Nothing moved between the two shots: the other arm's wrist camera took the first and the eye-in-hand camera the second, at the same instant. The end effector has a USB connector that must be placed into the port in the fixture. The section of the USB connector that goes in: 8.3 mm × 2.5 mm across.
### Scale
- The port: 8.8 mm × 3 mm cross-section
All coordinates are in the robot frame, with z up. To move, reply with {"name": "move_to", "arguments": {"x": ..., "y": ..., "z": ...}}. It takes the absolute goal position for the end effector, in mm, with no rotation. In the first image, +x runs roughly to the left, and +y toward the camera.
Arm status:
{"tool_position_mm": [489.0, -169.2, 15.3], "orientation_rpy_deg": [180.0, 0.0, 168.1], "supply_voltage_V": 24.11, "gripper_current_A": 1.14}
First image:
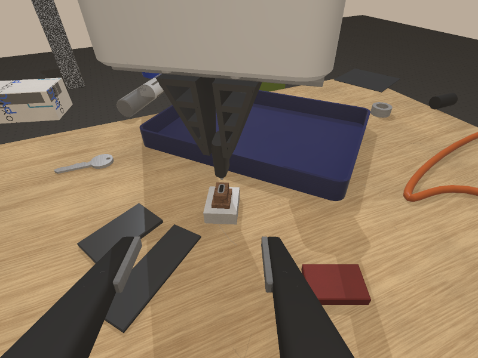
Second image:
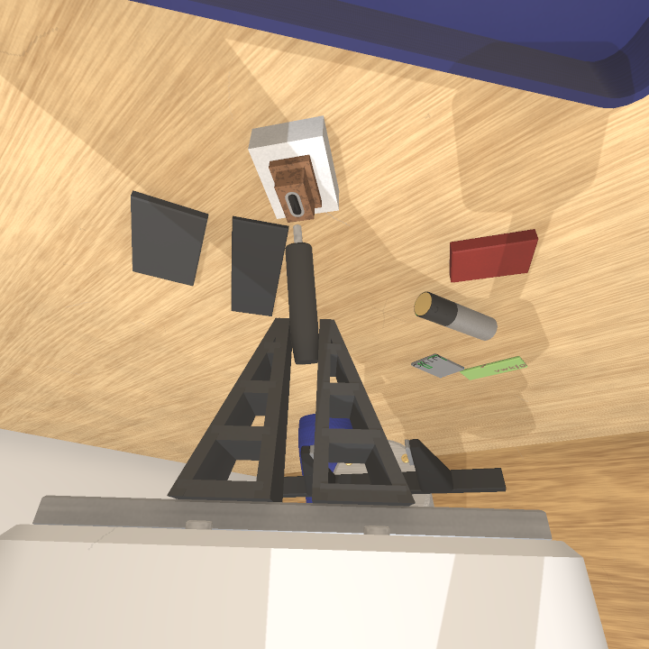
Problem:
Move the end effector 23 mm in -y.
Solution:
{"name": "move_to", "arguments": {"x": 489.0, "y": -192.2, "z": 15.3}}
